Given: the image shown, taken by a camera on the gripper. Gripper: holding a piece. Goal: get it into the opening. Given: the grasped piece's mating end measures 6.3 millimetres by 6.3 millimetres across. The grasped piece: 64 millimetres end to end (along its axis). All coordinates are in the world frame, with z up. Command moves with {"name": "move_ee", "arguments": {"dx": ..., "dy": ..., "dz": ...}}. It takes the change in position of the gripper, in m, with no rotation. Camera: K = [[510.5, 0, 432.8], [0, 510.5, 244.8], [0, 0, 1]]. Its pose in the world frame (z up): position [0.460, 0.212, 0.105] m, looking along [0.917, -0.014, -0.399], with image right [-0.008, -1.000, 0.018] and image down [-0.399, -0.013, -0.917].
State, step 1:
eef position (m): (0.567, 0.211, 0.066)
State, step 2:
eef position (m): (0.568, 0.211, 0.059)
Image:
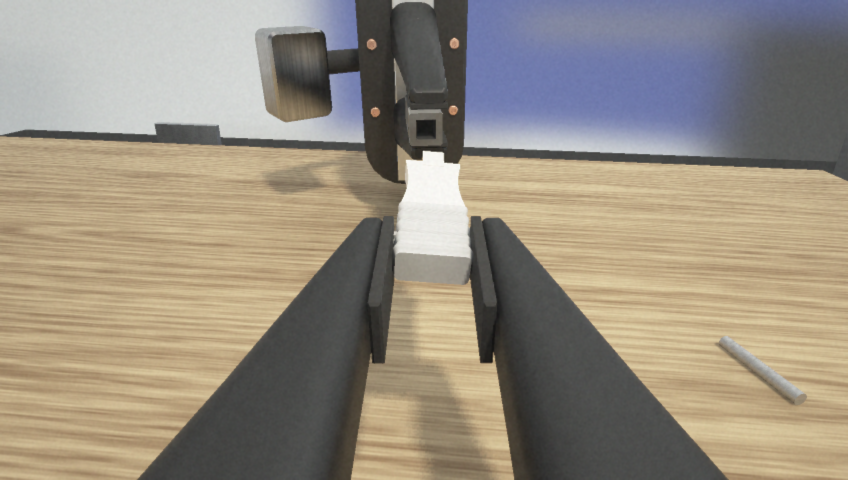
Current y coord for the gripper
0.211 m

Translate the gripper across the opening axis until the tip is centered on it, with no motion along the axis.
{"name": "move_ee", "arguments": {"dx": 0.000, "dy": 0.000, "dz": 0.003}}

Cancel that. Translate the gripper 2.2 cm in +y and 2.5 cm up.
{"name": "move_ee", "arguments": {"dx": 0.000, "dy": 0.022, "dz": 0.025}}
